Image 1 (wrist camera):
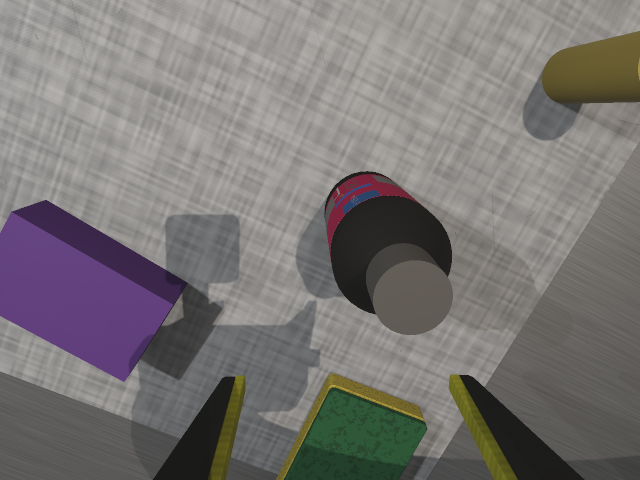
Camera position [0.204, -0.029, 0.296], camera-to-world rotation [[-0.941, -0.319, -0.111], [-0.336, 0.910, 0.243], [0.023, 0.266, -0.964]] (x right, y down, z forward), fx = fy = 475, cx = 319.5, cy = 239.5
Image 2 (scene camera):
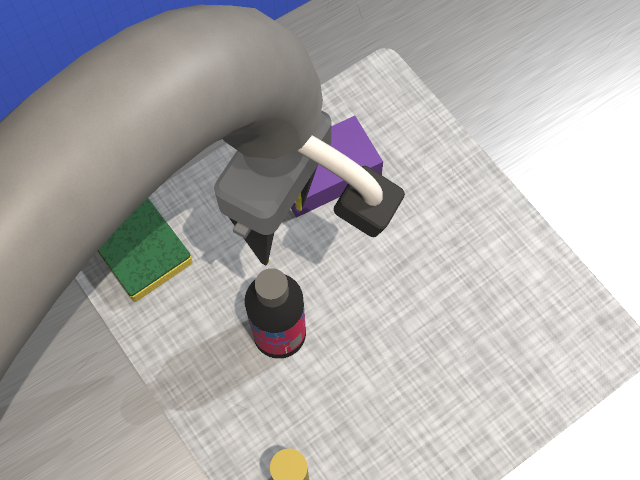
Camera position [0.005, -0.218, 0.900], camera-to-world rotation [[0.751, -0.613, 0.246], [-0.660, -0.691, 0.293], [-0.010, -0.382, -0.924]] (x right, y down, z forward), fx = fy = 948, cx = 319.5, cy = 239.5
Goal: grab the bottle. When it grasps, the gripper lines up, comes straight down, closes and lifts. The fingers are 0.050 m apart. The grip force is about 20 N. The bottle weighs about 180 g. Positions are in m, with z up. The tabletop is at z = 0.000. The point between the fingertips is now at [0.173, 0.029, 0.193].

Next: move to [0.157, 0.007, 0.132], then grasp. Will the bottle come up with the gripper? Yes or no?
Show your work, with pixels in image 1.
Open fingertips: [329, 249] and [466, 249]
Their height above the table: 0.132 m
Way in: clear.
The fingers overlap it by 0.011 m from their tips.
They only catch its edge, so the first finger pushes it aside.
Answer: No

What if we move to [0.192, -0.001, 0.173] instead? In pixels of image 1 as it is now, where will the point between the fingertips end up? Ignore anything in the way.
[314, 227]

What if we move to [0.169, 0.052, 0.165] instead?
[326, 397]

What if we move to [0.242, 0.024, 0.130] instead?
[159, 215]

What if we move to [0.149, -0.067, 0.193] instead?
[625, 18]

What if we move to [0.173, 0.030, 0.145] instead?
[335, 306]

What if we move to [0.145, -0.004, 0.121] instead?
[432, 225]

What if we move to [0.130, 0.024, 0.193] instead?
[514, 412]
